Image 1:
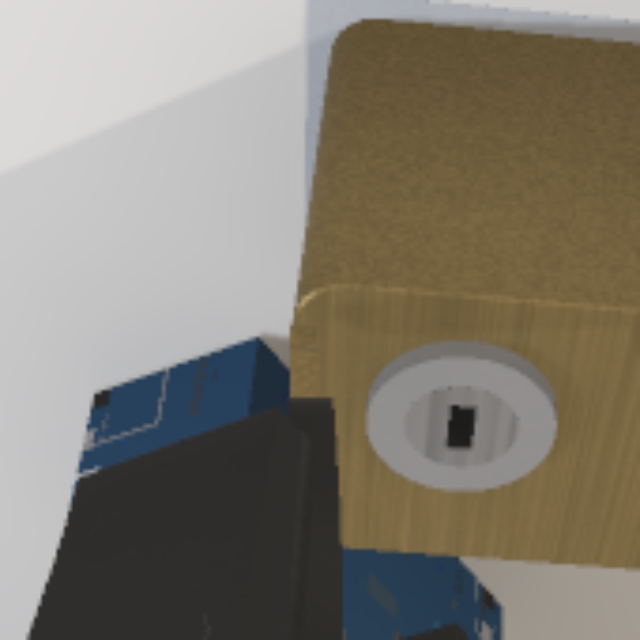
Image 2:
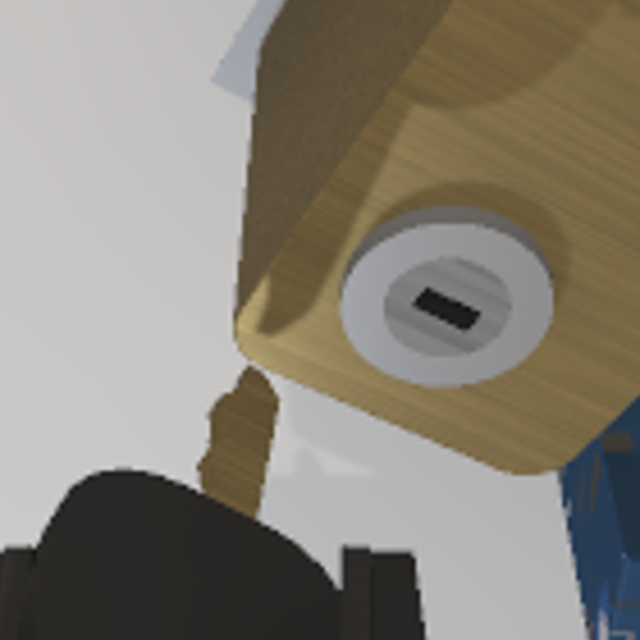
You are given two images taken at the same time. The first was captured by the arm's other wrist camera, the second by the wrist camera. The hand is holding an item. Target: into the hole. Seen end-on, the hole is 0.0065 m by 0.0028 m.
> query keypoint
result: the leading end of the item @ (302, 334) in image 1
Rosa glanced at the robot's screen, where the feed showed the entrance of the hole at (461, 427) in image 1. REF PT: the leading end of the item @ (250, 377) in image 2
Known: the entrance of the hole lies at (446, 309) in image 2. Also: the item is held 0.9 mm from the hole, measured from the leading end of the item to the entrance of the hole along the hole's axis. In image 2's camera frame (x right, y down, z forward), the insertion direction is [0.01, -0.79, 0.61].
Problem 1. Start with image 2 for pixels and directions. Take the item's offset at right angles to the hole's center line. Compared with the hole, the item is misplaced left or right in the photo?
Left
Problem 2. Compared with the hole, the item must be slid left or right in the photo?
Right
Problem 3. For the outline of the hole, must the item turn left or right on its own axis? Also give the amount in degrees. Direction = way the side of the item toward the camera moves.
right, 0.4°
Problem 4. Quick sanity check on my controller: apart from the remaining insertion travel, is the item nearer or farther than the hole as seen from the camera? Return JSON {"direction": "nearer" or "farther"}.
{"direction": "farther"}
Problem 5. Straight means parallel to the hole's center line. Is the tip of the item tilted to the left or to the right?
The tip is tilted to the right.
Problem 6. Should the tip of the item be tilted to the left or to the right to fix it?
The tip should be tilted to the left.
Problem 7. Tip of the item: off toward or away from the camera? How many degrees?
Away, 9.5°
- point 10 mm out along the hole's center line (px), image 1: (459, 498)
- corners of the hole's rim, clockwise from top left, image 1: (450, 405), (477, 407), (471, 449), (445, 447)
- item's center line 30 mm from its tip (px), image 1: (310, 540)
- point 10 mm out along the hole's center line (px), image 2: (449, 382)
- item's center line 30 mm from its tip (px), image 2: (205, 577)
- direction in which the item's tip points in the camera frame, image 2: [0.07, -0.67, 0.74]
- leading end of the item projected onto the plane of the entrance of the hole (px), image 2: (250, 371)
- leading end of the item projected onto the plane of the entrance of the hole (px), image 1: (303, 328)
